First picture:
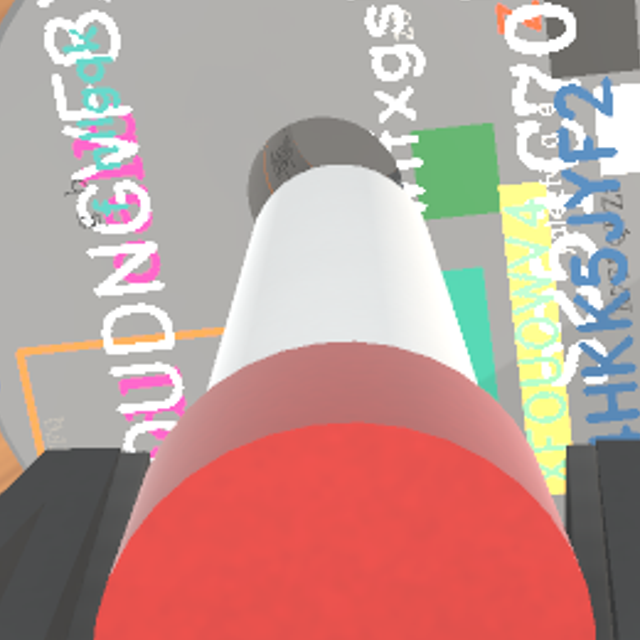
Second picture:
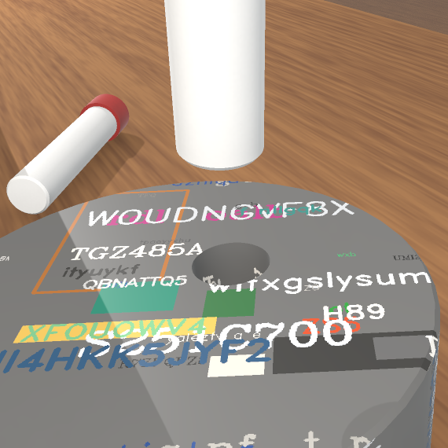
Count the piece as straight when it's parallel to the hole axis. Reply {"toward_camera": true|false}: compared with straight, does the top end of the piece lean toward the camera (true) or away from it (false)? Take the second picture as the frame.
{"toward_camera": true}

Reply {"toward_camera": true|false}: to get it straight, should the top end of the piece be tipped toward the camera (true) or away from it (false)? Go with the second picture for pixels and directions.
{"toward_camera": false}

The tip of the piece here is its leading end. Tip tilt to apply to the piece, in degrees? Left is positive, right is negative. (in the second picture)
-4°

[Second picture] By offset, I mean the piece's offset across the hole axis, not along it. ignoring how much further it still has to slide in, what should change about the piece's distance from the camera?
make it farther

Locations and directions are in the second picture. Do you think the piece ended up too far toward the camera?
Yes
